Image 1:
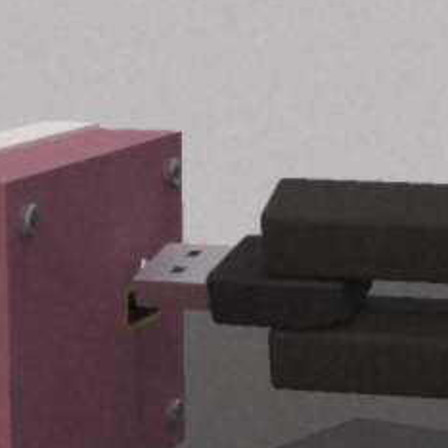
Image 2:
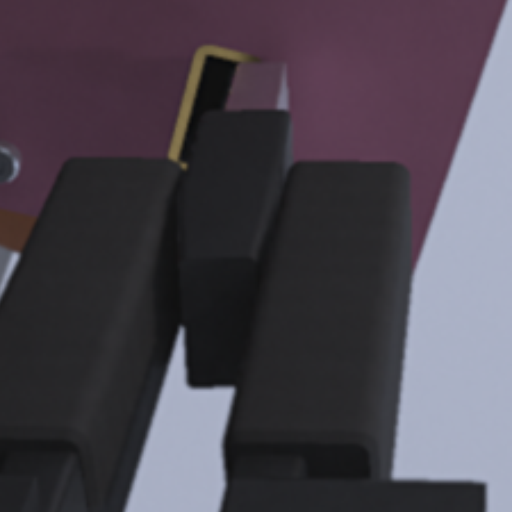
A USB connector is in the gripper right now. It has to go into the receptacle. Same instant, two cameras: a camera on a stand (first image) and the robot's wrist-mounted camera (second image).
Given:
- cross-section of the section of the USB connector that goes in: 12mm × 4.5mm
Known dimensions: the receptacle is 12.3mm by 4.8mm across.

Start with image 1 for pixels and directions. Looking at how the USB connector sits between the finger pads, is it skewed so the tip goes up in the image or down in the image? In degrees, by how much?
5° down

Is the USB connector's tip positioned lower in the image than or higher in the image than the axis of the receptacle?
higher

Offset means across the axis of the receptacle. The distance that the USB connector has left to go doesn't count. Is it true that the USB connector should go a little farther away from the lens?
Yes

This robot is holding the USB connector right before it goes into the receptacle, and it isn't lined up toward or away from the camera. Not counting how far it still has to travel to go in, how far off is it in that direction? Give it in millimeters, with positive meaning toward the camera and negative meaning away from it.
+2.7 mm

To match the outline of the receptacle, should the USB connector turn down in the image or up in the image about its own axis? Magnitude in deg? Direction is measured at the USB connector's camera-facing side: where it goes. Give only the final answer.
16° up

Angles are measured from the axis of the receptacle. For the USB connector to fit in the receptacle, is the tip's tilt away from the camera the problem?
Yes

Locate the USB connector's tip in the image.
(152, 274)

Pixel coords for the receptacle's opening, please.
(144, 302)

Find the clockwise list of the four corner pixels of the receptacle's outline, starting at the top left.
(127, 293), (159, 278), (159, 310), (128, 326)

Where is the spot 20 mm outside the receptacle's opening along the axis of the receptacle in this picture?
(277, 309)

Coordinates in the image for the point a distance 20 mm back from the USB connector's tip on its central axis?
(281, 281)

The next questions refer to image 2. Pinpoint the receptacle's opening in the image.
(216, 114)

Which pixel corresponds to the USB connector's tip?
(264, 121)

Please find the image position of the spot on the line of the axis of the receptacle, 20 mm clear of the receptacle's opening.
(173, 248)

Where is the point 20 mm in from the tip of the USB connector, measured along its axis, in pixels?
(239, 237)

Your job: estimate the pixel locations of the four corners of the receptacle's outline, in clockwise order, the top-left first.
(205, 52), (256, 65), (226, 173), (176, 162)

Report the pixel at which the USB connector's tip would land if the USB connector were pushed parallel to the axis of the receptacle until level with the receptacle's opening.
(267, 109)

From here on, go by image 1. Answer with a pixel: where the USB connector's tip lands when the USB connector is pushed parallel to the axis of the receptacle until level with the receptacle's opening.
(138, 273)

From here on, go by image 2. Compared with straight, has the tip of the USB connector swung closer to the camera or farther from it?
farther

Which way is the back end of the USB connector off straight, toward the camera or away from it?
Toward the camera, by 6°.

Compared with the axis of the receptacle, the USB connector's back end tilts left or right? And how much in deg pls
1° right

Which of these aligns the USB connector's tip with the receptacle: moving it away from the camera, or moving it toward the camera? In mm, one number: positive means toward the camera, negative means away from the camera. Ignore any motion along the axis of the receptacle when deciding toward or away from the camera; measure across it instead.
-1.9

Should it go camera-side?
No.
